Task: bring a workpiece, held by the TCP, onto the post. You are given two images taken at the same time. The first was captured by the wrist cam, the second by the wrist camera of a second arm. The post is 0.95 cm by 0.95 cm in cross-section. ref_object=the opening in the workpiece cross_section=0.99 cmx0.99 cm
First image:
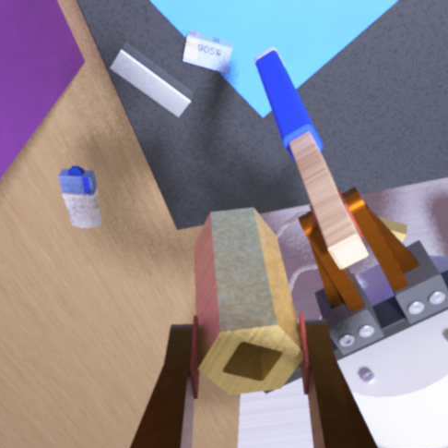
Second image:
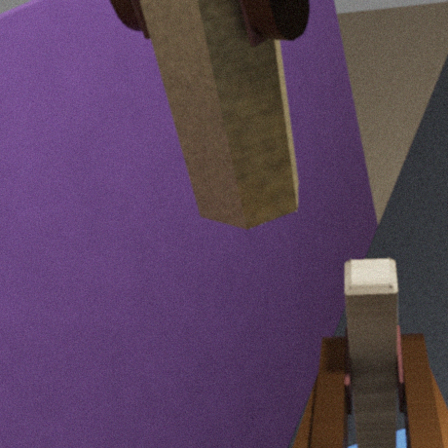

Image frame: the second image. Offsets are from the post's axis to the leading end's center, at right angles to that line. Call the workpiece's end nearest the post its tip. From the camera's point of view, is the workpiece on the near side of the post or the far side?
The far side.
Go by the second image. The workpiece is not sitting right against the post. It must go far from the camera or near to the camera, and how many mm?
Near to the camera, by 27.2 mm.
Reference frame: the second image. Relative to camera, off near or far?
Far
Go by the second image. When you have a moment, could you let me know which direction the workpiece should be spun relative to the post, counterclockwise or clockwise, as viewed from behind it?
Clockwise
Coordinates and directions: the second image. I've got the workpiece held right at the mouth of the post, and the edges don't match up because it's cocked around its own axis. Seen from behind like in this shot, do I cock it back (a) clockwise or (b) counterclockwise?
a
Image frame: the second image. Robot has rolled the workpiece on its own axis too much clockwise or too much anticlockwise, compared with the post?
anticlockwise
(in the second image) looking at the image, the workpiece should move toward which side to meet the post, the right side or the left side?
the right side
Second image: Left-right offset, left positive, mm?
21.2 mm
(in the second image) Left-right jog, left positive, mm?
-21.2 mm
